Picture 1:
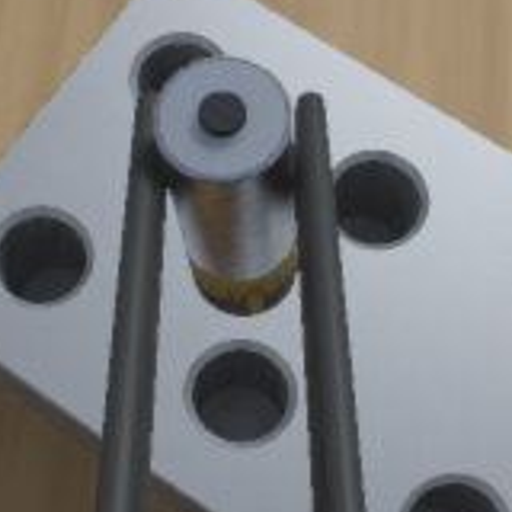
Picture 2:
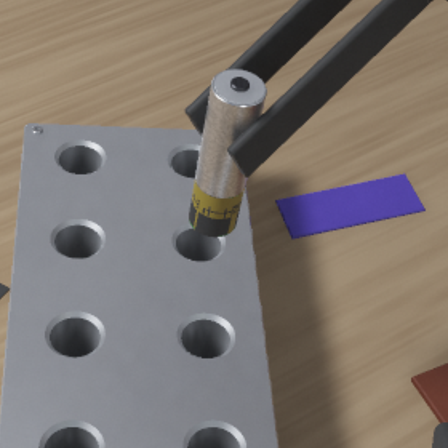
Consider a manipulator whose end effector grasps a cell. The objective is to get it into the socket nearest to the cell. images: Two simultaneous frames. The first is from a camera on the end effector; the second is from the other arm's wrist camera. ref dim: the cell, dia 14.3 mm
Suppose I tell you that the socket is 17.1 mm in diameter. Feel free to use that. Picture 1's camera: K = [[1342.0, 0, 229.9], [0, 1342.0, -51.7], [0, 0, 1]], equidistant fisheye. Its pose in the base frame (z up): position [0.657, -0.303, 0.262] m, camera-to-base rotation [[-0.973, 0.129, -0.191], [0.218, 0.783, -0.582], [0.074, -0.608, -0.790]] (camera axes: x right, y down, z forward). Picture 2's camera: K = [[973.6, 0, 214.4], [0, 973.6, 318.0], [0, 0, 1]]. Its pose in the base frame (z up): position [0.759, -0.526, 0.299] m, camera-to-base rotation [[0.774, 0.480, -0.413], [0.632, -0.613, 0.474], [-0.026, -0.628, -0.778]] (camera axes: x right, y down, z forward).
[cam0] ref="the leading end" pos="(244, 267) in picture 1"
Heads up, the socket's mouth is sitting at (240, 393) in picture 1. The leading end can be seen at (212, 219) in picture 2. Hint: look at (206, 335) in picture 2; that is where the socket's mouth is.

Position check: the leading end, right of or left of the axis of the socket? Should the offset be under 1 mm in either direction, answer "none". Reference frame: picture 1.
none

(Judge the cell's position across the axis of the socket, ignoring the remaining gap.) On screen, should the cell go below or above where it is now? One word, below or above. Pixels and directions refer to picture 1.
below

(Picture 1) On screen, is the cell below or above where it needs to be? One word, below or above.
above

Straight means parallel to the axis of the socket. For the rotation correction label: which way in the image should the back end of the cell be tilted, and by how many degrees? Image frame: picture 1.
Right, 3°
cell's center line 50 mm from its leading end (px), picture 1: (222, 116)
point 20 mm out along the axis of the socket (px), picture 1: (241, 367)
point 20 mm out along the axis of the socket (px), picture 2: (212, 298)
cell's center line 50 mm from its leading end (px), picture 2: (239, 86)
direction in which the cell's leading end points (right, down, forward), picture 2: [-0.14, 0.59, 0.79]
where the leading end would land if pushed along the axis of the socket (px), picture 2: (194, 341)
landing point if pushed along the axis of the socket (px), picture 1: (241, 367)

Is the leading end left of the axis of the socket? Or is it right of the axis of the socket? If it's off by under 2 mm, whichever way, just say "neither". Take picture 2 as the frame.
left

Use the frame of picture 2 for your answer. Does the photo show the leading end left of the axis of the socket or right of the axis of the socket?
left
